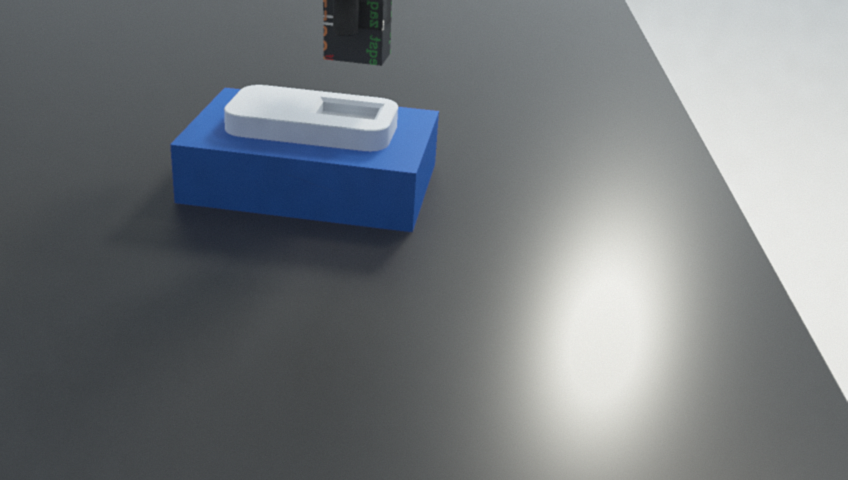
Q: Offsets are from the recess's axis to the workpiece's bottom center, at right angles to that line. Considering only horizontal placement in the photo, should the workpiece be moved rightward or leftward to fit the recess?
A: It should be moved leftward.
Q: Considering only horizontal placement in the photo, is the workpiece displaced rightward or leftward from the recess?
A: It's displaced rightward.
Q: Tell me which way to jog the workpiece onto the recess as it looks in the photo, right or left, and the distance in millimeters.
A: Left, 4.2 millimeters
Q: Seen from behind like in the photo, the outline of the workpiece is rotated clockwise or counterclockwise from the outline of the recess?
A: clockwise
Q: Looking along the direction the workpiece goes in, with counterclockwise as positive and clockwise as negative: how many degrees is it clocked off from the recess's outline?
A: -3°
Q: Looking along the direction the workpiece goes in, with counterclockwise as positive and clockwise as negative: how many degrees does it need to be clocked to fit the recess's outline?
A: 3°
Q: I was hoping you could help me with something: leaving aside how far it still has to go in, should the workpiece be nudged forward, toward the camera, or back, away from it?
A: back
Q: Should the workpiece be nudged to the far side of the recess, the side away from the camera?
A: Yes
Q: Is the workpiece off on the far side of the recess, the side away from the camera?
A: No
